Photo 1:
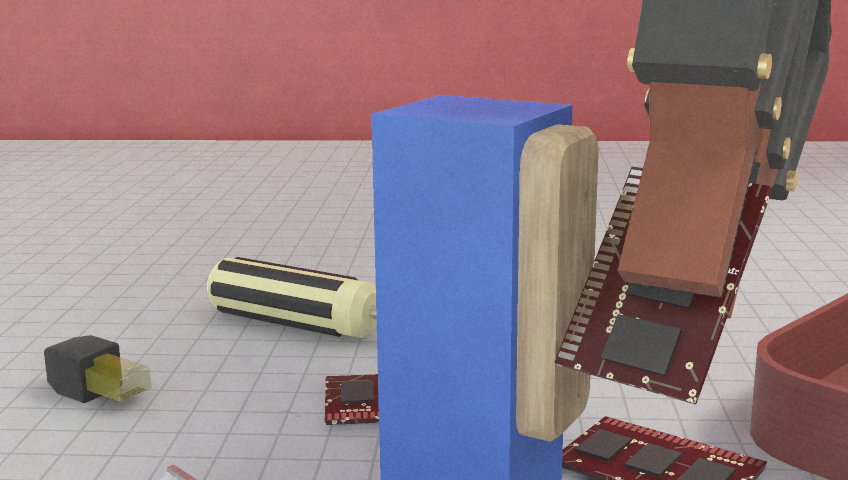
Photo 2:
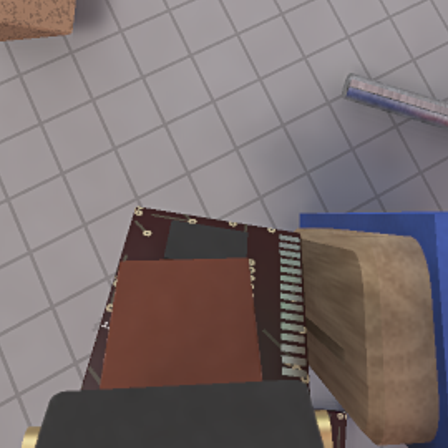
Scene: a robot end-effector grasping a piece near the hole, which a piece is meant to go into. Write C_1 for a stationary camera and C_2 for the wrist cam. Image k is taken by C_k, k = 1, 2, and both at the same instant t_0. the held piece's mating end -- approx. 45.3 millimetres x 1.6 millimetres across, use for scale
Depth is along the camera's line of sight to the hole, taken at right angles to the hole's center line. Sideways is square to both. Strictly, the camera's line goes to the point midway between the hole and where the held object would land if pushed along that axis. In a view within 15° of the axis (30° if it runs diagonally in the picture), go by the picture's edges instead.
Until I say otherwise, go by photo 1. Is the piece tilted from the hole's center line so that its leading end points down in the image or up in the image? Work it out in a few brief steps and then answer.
Leading end at (594, 263)
30 mm back along its center line: (732, 292)
If it were straight, that would be at (741, 285)
The difference has a component of 8.4 px down in the image
At about 5.23 px/mm, that's 8.4 / 5.23 = 1.6 mm
Its tail end leans asin(1.6 / 30) = 3° that way, so its leading end points up in the image
=> up
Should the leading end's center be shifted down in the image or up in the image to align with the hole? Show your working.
Leading end at (594, 263), hole at (582, 297)
Gap along the axis ≈ 2.6 mm
Pushed straight in, it lands at (583, 261)
Its miss has a component of 35.3 px up in the image
Scale that way ≈ 4.78 px/mm
Offset = 35.3 / 4.78 = 7.4 mm
=> down
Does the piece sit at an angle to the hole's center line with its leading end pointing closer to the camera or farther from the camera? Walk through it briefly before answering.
If it were straight, the piece would be seen about 70° from end-on
It's seen about 61° from end-on
Its tail end leans 70 - 61 = 9° closer to the camera, so its leading end points farther from the camera
=> farther
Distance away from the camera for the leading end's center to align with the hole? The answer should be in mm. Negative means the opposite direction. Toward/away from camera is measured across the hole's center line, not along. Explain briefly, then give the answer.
Photo 1: leading end at (594, 263), hole at (582, 297)
Photo 2: leading end at (305, 336), hole at (312, 328)
Let g be the gap along the axis, d the offset away from photo 1's camera, and s the offset downward in photo 1
s ≈ -7.4 mm
In photo 1 it looks 1.4 mm out along the axis: 0.94 g + 0.34 d + 0.01 s = 1.4
In photo 2 it looks 1.1 mm across the axis (down is positive): 0.88 d - 0.48 s = 1.1
Solving: g = 2.6 mm, d = -2.8 mm
=> 2.8
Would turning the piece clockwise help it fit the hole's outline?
No.
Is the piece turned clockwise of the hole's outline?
Yes.
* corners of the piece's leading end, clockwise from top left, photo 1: (630, 167), (633, 171), (557, 363), (554, 360)
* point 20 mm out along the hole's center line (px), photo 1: (675, 312)
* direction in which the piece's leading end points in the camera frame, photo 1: [-0.77, -0.17, 0.62]
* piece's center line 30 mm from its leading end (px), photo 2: (108, 307)
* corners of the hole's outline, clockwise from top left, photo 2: (291, 304), (344, 349), (344, 365), (291, 314)
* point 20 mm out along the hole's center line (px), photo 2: (190, 333)
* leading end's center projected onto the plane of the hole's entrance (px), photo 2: (322, 336)
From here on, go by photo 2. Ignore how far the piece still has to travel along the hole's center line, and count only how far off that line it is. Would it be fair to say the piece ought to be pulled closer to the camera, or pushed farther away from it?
pushed
